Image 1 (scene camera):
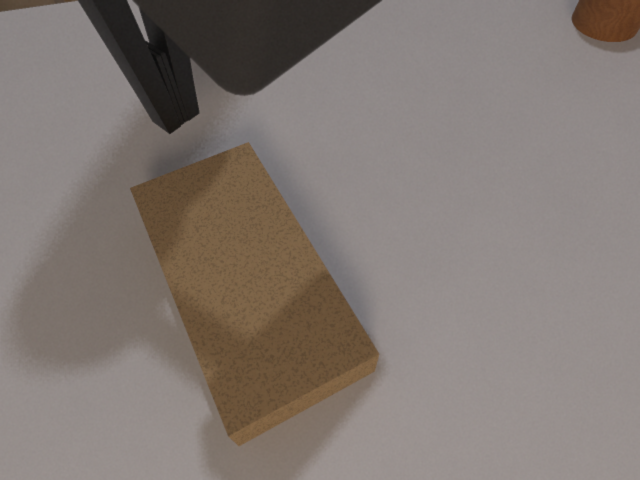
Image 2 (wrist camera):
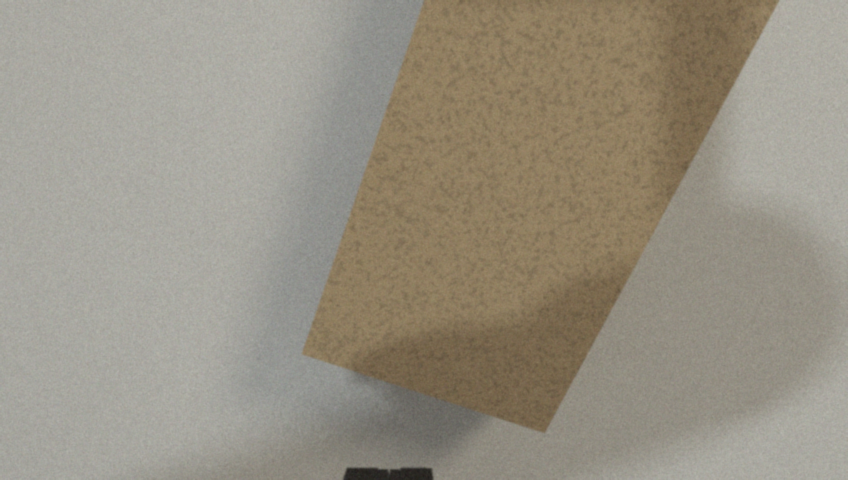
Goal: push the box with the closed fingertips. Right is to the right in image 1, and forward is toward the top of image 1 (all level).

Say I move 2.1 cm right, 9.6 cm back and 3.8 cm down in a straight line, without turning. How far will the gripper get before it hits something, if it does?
About 4.8 cm
